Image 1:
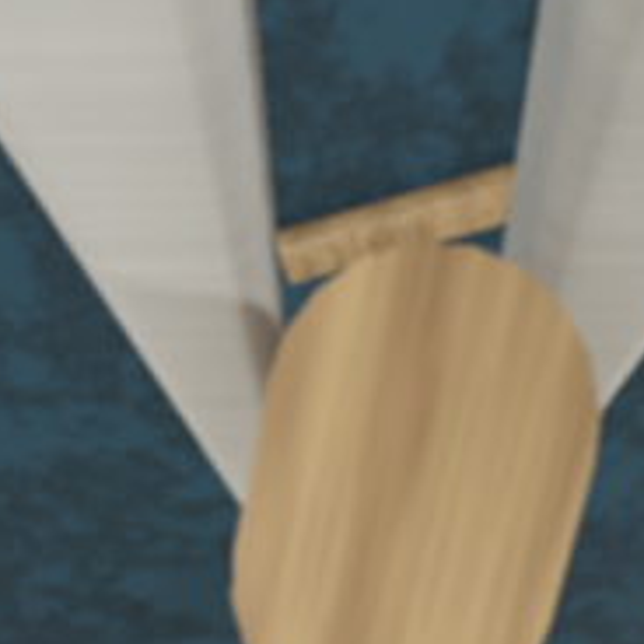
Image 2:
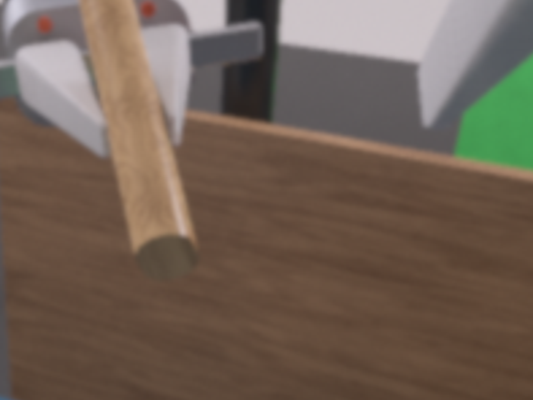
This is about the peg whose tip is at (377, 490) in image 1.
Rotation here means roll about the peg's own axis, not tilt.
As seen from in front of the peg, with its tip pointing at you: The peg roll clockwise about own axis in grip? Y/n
No
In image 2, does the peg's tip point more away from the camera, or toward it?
Toward
